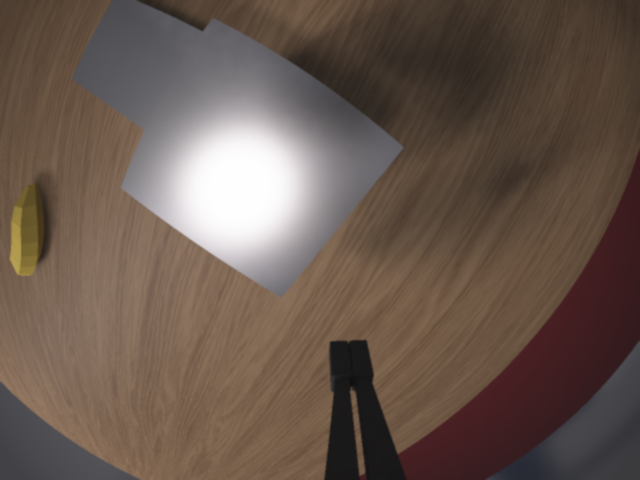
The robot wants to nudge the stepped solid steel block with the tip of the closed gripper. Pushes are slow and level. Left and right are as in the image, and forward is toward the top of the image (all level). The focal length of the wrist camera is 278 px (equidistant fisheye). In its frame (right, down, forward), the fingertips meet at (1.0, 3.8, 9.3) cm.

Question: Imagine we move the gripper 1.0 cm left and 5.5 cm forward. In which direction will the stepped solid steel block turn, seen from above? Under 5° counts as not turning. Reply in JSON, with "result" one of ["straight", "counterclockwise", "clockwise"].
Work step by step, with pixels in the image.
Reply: The push goes from (347, 348) to (317, 193).
In the image, it goes mostly up.
The center of mass is at (224, 118). Projected to the push's height, it's at (183, 115).
The push's line passes right of the center of mass.
Pushing up, right of the center of mass, turns it counterclockwise.
Answer: {"result": "counterclockwise"}
